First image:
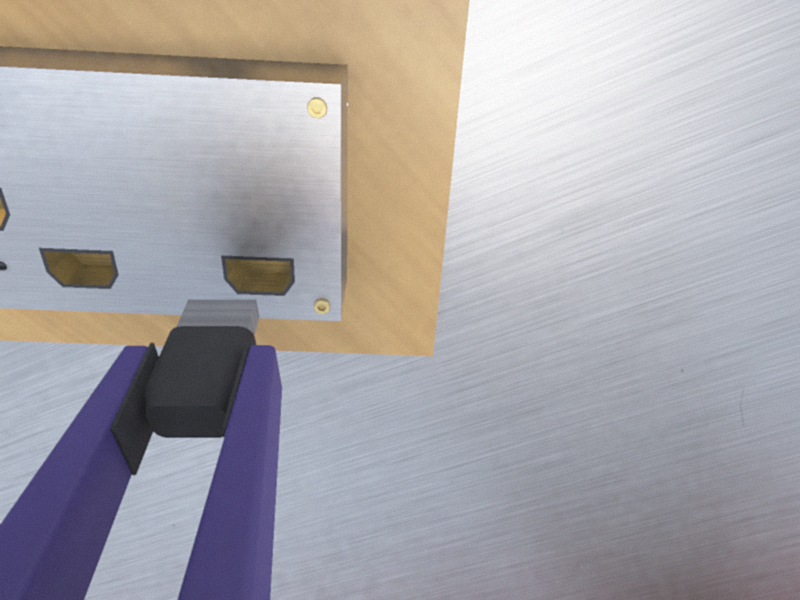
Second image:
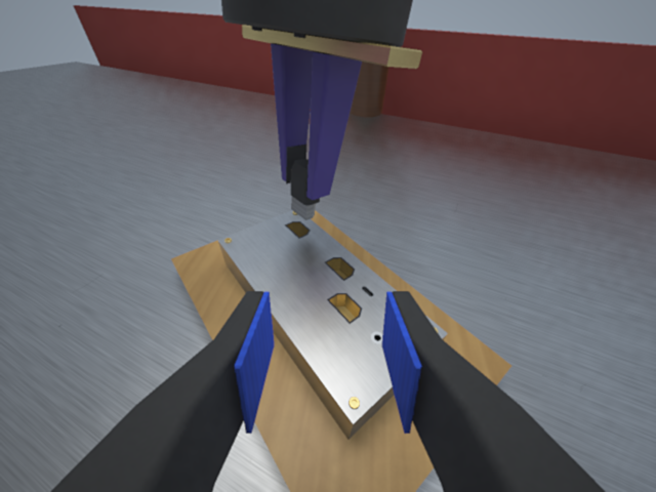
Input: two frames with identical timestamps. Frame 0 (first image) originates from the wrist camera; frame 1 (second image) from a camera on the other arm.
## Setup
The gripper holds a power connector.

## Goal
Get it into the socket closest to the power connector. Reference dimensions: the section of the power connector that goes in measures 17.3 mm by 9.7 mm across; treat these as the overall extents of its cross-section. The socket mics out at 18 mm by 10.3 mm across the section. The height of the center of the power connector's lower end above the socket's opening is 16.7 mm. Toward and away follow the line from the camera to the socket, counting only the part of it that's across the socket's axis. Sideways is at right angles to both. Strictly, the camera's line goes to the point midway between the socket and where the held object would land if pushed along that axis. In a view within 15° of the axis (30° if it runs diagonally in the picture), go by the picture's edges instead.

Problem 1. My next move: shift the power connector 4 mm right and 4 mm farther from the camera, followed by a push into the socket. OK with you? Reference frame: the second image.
Not yet. That move goes the wrong way. Swing the power connector's rear end 5 degrees left and 4 degrees closer to the camera, pivoting on its tip. Roll it 2 degrees clockwise, as seen from its rear end. Shift the power connector 4 mm left and 4 mm farther from the camera. Then guide it straight in.
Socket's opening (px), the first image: (259, 276)
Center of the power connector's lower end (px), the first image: (225, 313)
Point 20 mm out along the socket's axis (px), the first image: (243, 315)
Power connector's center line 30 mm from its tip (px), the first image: (195, 401)
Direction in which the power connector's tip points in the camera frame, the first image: [-0.01, -0.63, 0.78]
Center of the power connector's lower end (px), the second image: (303, 213)
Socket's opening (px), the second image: (298, 228)
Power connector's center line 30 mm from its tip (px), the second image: (306, 172)
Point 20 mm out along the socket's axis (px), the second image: (297, 206)
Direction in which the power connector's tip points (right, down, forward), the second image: [-0.11, 0.79, 0.60]
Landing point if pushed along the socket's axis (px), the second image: (304, 231)
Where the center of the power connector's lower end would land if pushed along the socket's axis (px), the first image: (240, 280)
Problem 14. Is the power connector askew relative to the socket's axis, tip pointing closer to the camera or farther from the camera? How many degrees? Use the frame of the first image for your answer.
Closer, 6 degrees
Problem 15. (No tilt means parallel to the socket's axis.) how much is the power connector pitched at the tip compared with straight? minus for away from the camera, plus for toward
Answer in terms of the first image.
+6°
